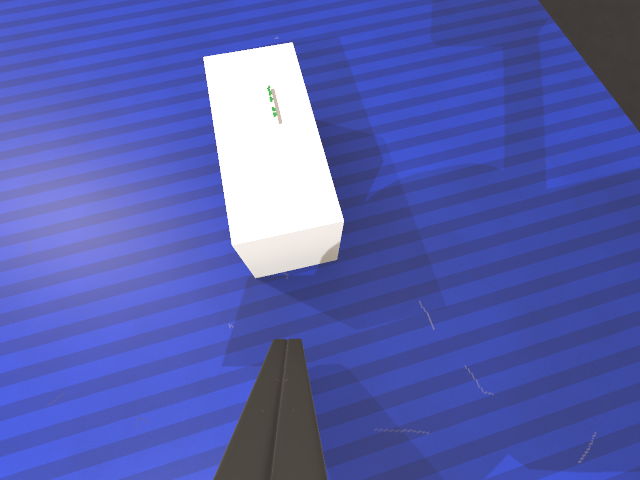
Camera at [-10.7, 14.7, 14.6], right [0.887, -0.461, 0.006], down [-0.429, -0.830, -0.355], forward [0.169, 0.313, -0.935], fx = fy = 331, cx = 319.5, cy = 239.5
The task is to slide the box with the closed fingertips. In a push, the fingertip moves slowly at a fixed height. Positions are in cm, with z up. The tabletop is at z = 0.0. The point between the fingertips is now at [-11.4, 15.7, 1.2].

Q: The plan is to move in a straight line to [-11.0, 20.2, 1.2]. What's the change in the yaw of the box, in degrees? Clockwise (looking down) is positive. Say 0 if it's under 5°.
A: 8

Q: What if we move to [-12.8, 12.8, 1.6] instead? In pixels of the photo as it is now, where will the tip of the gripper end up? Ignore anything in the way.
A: [287, 449]

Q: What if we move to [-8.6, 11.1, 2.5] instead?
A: [429, 440]

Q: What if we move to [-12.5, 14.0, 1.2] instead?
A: [283, 408]
